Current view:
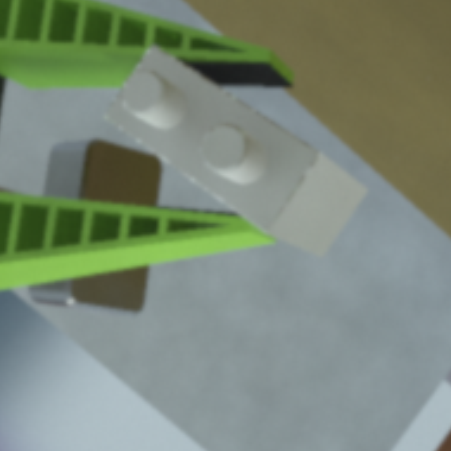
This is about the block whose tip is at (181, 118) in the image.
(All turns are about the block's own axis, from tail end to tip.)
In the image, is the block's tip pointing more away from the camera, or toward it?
Toward
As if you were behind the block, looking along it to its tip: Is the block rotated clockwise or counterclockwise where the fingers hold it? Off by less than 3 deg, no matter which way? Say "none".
Counterclockwise
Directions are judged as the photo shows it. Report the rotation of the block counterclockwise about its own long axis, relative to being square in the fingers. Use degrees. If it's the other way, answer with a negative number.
-29
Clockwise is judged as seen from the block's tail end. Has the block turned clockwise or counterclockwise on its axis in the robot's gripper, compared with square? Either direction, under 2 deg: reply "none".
Counterclockwise
